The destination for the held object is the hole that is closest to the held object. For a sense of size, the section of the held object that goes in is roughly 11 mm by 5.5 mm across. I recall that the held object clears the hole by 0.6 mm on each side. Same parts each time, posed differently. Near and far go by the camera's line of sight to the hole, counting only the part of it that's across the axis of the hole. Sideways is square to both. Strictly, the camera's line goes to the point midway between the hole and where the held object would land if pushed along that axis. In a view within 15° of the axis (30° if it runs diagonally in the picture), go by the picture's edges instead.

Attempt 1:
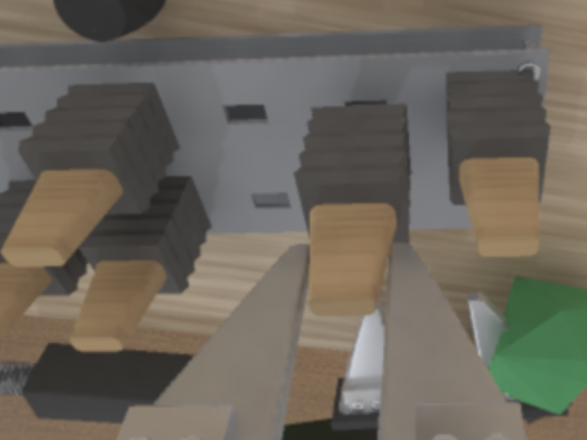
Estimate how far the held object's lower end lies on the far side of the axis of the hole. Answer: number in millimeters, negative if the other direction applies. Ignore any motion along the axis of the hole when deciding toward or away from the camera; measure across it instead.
0
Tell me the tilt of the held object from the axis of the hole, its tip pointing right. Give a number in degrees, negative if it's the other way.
-0.4
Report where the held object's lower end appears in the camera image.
(367, 112)
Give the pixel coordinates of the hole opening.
(366, 110)

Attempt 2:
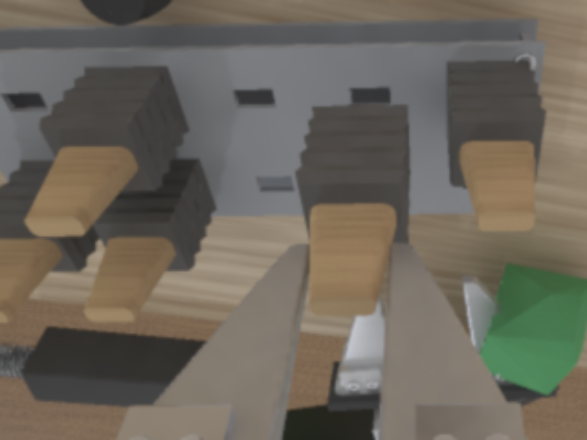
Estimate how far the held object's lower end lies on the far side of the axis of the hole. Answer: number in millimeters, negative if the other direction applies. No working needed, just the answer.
-2
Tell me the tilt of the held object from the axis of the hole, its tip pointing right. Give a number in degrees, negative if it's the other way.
0.0
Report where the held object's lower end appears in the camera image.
(367, 112)
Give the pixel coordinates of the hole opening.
(370, 97)

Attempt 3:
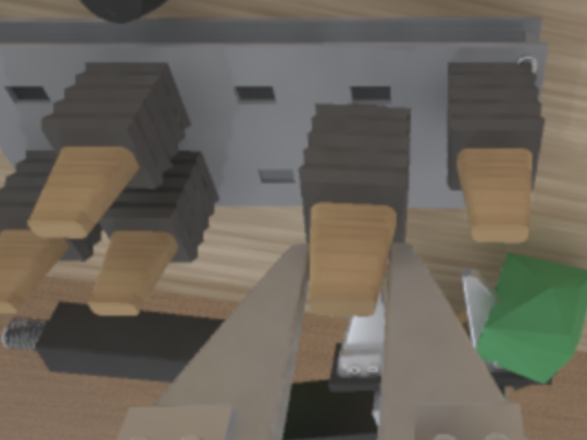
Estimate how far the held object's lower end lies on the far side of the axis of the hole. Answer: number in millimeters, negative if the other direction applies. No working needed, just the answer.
-2
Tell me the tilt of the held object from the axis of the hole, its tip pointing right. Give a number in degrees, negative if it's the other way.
-0.9
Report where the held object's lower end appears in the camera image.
(367, 112)
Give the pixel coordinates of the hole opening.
(370, 95)

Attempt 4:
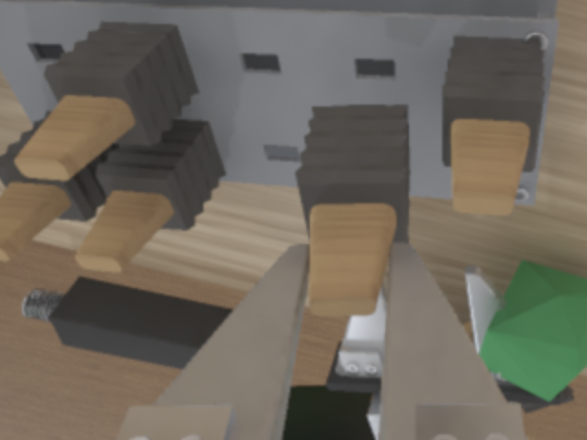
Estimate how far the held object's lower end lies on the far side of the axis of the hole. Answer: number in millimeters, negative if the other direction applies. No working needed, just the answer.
7
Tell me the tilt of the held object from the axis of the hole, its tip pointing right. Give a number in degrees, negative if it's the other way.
-7.6
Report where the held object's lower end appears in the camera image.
(367, 112)
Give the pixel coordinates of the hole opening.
(375, 69)
